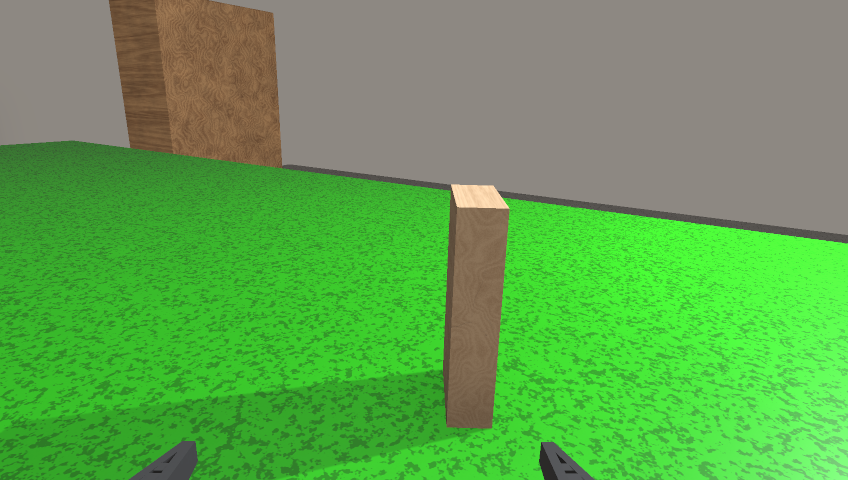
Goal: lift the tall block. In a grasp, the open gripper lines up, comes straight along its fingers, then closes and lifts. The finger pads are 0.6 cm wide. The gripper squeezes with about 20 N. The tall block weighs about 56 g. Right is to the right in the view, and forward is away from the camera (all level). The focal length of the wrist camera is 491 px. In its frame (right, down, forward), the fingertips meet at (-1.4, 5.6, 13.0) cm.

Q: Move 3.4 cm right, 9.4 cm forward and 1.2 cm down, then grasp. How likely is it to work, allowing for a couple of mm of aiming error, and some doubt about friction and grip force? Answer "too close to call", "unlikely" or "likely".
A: likely

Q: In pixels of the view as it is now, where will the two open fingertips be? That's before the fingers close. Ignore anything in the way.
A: (367, 328) and (565, 331)

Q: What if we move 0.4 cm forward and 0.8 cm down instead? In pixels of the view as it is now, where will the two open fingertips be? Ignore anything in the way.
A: (206, 465) and (534, 465)
